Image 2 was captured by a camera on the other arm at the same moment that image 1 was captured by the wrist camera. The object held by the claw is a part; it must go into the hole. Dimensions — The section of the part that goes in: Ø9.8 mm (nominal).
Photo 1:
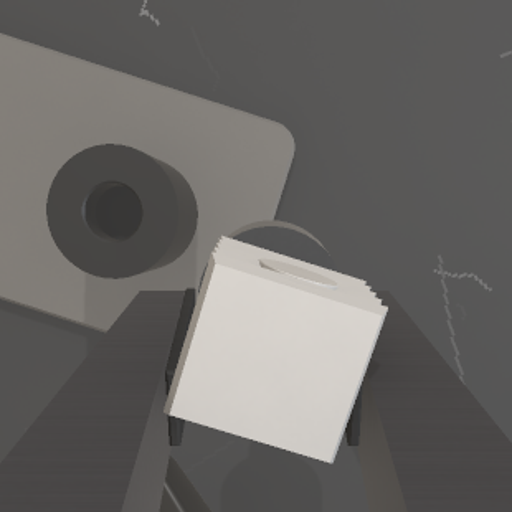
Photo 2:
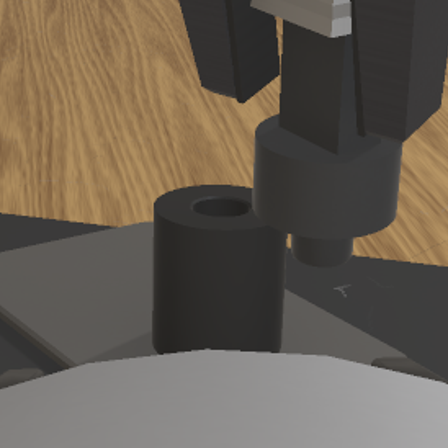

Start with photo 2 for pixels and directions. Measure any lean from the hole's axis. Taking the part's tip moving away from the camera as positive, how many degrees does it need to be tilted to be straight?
-5°
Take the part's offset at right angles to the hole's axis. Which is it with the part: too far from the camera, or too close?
Too close to the camera, 26.1 mm.
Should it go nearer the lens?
No
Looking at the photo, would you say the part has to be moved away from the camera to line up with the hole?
Yes
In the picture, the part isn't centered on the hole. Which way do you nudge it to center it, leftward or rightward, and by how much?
Leftward, 17.3 mm
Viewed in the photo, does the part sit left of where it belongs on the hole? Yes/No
No
